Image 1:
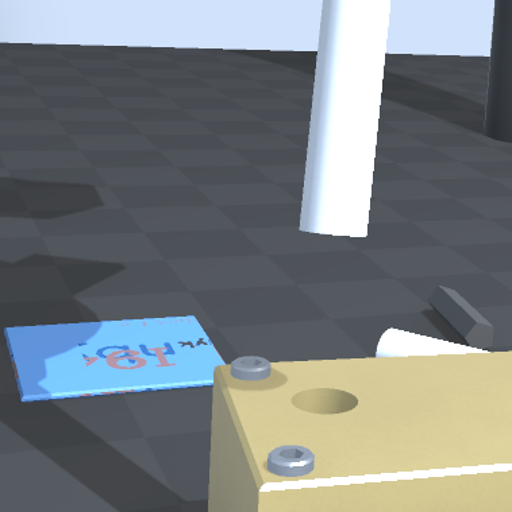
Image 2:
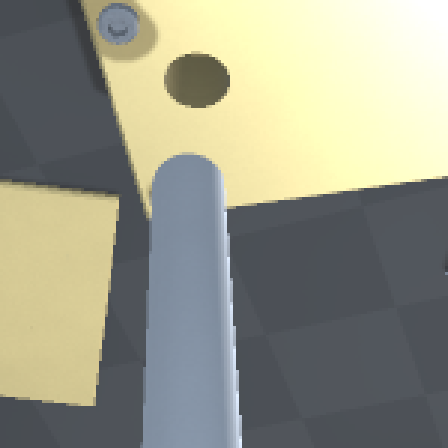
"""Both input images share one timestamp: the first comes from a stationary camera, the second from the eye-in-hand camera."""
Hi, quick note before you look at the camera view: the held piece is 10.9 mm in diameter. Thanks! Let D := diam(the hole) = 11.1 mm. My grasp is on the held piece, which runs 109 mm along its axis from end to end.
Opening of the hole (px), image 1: (324, 400)
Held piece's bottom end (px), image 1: (333, 232)
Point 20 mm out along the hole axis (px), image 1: (331, 287)
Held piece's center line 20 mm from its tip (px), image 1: (345, 110)
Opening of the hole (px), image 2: (197, 80)
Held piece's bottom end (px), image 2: (188, 186)
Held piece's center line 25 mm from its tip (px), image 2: (189, 270)
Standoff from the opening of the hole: 29 mm
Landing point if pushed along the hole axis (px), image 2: (195, 77)
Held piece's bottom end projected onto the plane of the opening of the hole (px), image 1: (322, 399)

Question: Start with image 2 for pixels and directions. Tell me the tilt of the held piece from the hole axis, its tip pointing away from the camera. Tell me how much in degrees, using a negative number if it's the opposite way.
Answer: 11.8

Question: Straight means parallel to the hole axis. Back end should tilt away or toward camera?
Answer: away

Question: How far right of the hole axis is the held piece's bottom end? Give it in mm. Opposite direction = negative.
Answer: 0

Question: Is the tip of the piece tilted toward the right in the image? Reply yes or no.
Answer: no

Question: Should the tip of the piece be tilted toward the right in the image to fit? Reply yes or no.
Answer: yes

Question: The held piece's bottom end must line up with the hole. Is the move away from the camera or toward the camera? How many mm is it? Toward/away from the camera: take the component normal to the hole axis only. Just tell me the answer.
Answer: 1 mm away
